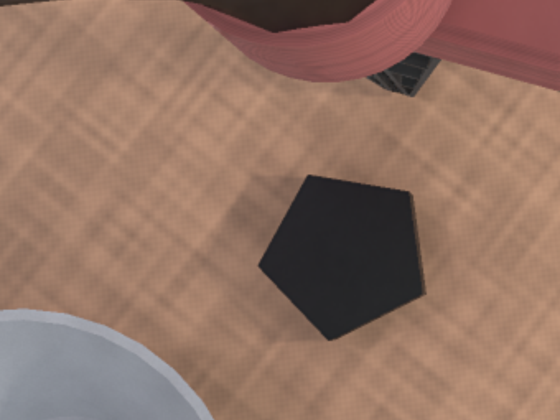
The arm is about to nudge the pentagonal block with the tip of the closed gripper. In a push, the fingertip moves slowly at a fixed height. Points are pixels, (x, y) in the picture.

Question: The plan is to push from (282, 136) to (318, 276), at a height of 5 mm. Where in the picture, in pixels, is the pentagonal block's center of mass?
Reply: (348, 253)

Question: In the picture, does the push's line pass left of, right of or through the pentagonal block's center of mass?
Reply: Left of it

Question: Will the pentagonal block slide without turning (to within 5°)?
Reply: No
